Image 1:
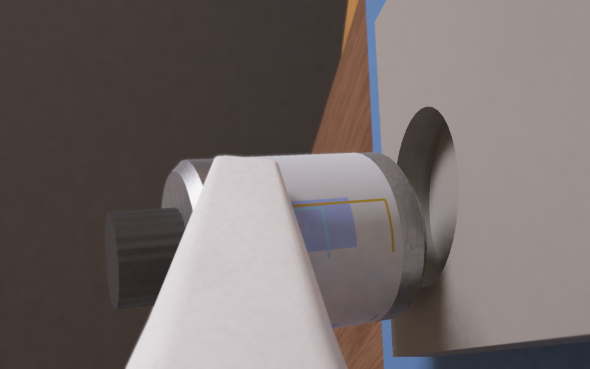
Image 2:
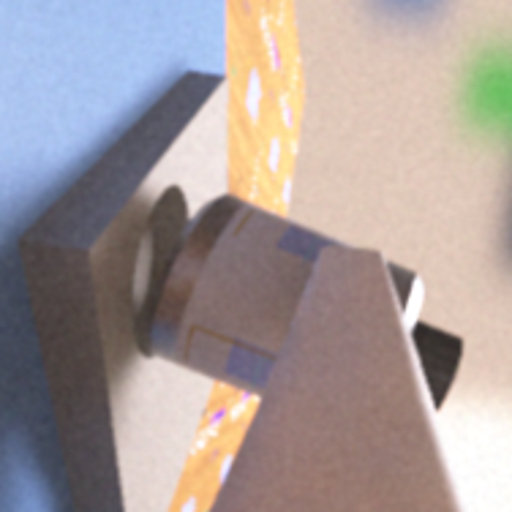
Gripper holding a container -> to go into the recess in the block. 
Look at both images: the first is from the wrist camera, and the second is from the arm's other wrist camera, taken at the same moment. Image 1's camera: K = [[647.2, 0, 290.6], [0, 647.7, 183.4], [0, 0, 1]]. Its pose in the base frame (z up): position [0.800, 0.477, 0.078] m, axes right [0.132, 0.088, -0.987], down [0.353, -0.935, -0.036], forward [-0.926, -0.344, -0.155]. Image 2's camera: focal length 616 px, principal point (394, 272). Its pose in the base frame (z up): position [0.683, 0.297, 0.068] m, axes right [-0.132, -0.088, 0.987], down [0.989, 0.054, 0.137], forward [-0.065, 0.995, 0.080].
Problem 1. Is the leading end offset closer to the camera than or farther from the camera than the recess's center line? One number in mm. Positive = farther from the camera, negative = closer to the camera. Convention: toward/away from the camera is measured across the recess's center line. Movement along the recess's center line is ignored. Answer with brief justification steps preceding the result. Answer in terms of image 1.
Image 1: leading end at (384, 234), recess at (421, 196)
Image 2: leading end at (186, 270), recess at (165, 271)
Let g be the gap along the axis, d the offset away from image 1's camera, and s the offset downward in image 1
s ≈ 8.2 mm
In image 1 it looks 7.4 mm out along the axis: 0.94 g + 0.35 d - 0.01 s = 7.4
In image 2 it looks -0.7 mm across the axis (down is positive): -0.93 d + 0.37 s = -0.7
Solving: g = 6.5 mm, d = 4.0 mm
Final answer: 4.0

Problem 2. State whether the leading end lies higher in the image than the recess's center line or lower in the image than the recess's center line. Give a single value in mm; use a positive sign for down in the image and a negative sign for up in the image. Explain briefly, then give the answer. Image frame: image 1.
Leading end at (384, 234), recess at (421, 196)
Gap along the axis ≈ 6.5 mm
Pushed straight in, it lands at (414, 235)
Its miss has a component of 39.1 px down in the image
Scale that way ≈ 4.77 px/mm
Offset = 39.1 / 4.77 = 8.2 mm
Final answer: 8.2

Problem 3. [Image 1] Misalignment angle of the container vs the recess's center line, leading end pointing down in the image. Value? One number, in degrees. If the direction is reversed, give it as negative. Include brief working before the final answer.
Leading end at (384, 234)
50 mm back along its center line: (145, 257)
If it were straight, that would be at (142, 228)
The difference has a component of 25.6 px down in the image
At about 5.28 px/mm, that's 25.6 / 5.28 = 4.8 mm
Its tail end leans asin(4.8 / 50) = 6° that way, so its leading end points up in the image
Final answer: -6

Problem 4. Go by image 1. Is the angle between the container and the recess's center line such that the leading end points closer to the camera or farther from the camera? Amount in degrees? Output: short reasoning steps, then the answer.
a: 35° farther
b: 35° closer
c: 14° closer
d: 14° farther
If it were straight, the container would be seen about 73° from end-on
It's seen about 59° from end-on
Its tail end leans 73 - 59 = 14° closer to the camera, so its leading end points farther from the camera
Final answer: d
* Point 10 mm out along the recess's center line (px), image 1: (374, 194)
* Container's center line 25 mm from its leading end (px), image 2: (303, 318)
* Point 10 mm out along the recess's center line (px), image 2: (213, 277)
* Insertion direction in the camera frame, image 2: [-0.99, -0.14, -0.08]
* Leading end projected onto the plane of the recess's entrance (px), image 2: (152, 266)

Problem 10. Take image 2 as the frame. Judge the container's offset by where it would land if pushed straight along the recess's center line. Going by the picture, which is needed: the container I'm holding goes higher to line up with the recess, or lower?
lower
